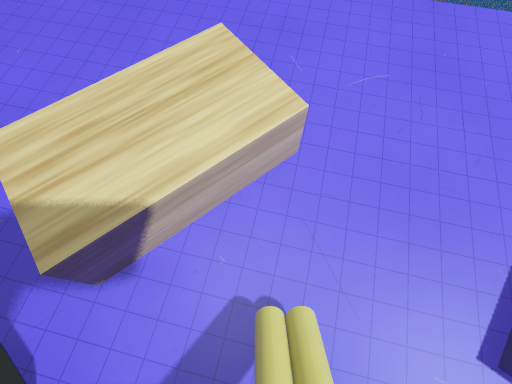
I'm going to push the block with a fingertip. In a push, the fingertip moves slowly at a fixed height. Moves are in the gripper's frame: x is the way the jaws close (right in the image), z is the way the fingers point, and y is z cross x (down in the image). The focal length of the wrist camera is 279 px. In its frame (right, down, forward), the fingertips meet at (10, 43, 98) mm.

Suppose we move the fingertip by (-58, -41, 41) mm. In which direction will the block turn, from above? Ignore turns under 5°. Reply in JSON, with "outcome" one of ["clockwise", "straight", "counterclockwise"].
{"outcome": "clockwise"}
